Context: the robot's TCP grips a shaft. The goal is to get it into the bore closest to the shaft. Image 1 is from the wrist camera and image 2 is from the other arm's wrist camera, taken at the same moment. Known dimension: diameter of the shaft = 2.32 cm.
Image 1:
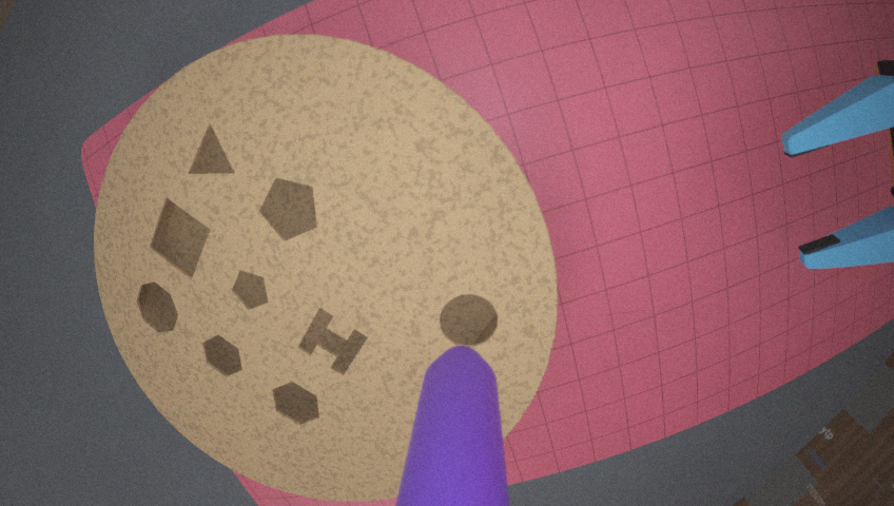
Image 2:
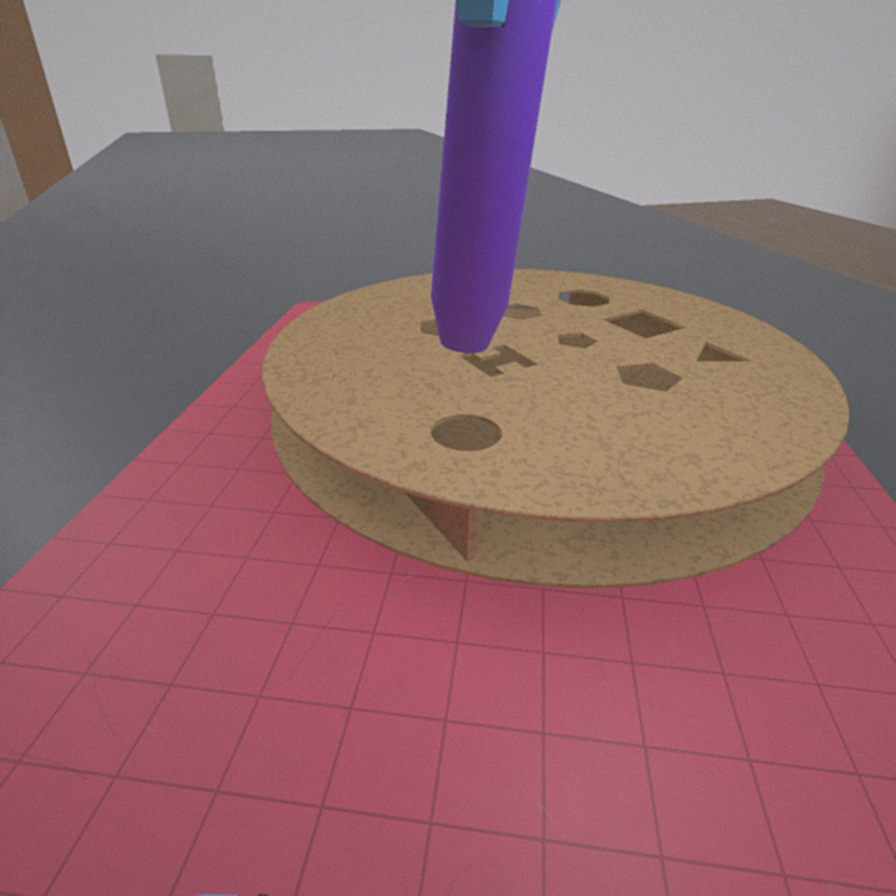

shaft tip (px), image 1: (460, 365)

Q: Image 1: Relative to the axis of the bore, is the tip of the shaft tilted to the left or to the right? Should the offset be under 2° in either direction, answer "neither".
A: neither

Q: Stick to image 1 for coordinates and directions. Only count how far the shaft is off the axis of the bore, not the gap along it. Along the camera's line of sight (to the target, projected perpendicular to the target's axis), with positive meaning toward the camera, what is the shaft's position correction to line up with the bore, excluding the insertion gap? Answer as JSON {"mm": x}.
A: {"mm": 3.0}

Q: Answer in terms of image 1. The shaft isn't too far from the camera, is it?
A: Yes, it is.
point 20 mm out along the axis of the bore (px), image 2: (468, 376)
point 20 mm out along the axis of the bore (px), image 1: (469, 344)
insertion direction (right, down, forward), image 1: [0.04, -0.28, 0.96]

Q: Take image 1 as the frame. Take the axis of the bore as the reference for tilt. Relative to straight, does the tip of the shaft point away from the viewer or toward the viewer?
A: away

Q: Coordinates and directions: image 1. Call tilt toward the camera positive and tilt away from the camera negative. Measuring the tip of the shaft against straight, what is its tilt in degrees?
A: -5°
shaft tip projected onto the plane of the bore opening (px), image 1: (461, 327)
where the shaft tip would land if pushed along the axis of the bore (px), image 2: (461, 425)
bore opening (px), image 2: (466, 431)
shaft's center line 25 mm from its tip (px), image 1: (458, 403)
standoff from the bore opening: 29.7 mm
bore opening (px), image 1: (468, 321)
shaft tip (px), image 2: (464, 342)
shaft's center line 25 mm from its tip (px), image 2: (474, 261)

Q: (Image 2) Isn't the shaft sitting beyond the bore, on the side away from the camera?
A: Yes
